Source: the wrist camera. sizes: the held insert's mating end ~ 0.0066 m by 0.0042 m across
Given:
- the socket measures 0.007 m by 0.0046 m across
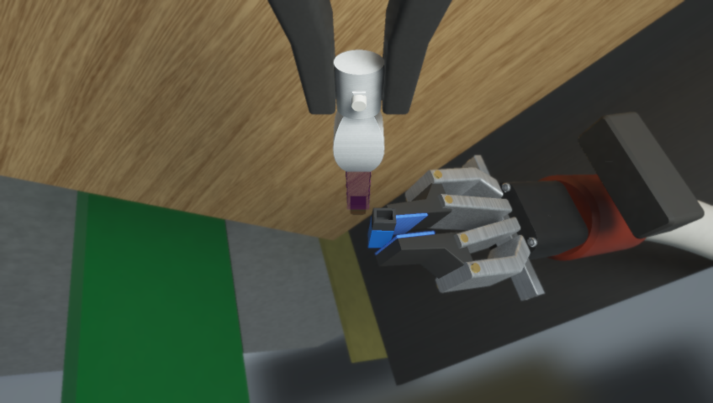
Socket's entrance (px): [384, 215]
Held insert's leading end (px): [358, 211]
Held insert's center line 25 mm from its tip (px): [358, 179]
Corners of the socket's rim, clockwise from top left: [376, 210], [392, 210], [393, 219], [376, 219]
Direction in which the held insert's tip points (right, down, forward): [0.00, 0.51, 0.86]
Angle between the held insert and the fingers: 0 deg
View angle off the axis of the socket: 30 deg

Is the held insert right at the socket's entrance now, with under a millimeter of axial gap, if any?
Yes
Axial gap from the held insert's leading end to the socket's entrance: 0 mm
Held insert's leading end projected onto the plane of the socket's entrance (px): [358, 212]
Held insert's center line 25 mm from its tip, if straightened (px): [362, 179]
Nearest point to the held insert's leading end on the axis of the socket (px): [384, 214]

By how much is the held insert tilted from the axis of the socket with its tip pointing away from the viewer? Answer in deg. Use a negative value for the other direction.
1

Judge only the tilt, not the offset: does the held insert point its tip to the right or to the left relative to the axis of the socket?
Right

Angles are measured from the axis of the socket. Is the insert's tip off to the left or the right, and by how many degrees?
The right, 3°
